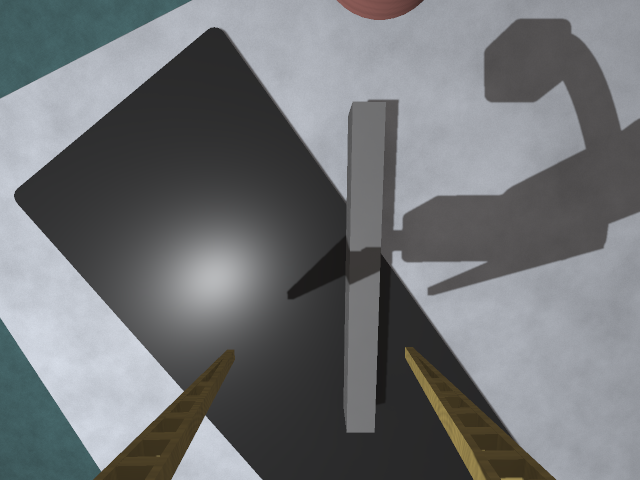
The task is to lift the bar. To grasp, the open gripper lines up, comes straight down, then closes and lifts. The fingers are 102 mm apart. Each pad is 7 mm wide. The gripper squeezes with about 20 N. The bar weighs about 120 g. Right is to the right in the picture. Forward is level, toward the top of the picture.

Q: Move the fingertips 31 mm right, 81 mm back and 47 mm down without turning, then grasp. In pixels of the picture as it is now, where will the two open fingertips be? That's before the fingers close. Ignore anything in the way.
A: [295, 411] and [418, 409]

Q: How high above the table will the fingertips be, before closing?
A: 11 mm

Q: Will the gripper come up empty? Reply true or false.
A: false

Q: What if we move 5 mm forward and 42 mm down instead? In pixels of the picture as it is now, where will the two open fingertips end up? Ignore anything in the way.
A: [252, 316] and [386, 314]

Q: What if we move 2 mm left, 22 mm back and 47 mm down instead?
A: [252, 345] and [380, 343]
